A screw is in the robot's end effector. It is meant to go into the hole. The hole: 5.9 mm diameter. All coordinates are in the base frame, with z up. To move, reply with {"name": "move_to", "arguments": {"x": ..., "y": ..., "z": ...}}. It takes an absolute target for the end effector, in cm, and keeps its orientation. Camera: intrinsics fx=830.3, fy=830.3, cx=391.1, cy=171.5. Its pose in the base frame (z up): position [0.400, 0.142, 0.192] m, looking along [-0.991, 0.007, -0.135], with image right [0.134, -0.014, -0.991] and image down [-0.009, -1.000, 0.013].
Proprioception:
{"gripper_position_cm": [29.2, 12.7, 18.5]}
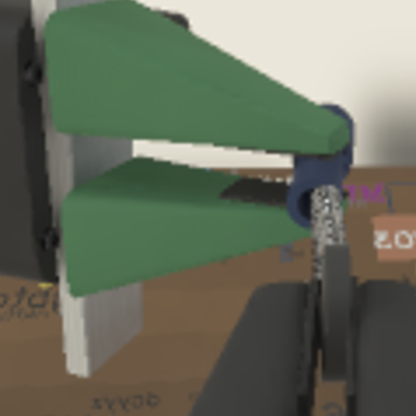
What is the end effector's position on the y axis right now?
12.7 cm
